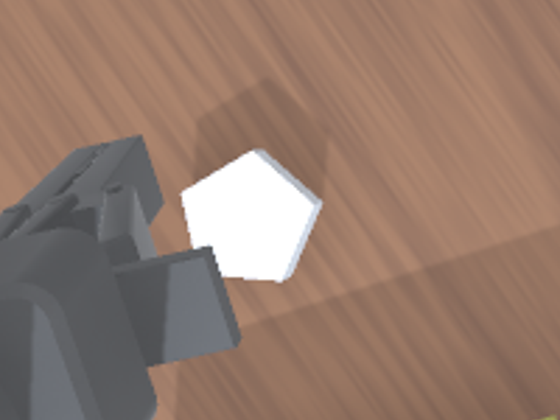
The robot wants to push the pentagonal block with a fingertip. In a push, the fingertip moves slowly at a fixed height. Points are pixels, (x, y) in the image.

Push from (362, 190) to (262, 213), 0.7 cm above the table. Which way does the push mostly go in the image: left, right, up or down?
left

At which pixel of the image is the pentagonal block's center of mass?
(250, 219)

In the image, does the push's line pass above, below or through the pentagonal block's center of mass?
Through it

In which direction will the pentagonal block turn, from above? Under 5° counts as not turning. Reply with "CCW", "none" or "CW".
none
